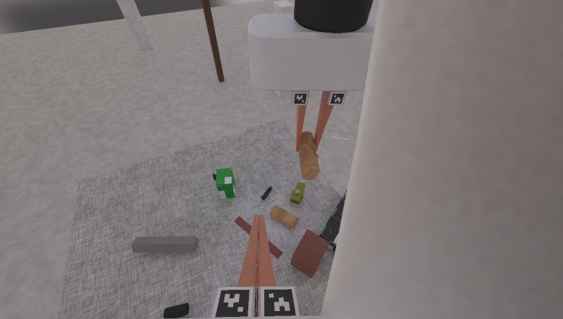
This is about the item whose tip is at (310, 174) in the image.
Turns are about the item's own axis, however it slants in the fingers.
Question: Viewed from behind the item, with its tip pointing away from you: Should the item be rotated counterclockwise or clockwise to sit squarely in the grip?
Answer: Clockwise

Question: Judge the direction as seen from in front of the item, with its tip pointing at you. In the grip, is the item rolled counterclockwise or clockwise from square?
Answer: Clockwise

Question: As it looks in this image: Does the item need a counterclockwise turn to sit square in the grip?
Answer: Yes

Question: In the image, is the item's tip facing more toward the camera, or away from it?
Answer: Toward
